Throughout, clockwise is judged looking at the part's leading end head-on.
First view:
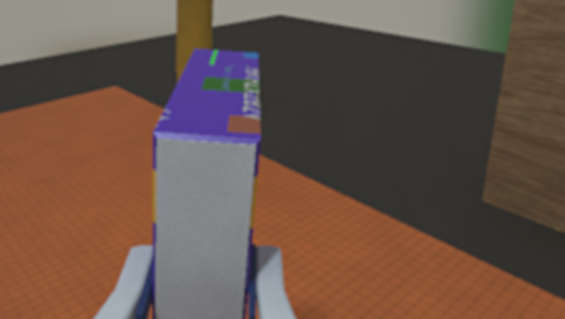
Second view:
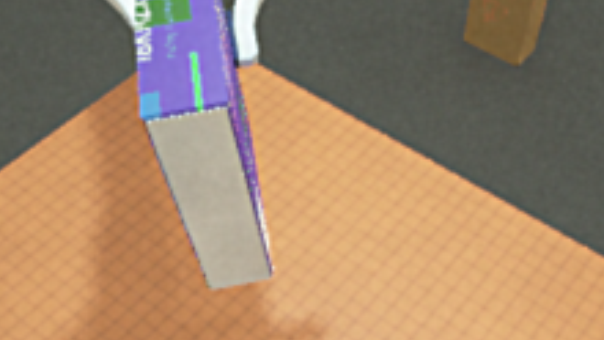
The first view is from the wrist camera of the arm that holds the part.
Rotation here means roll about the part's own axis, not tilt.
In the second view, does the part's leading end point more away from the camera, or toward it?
toward
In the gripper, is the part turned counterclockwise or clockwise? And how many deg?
counterclockwise, 4.1°
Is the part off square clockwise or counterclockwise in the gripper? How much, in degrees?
counterclockwise, 4.1°
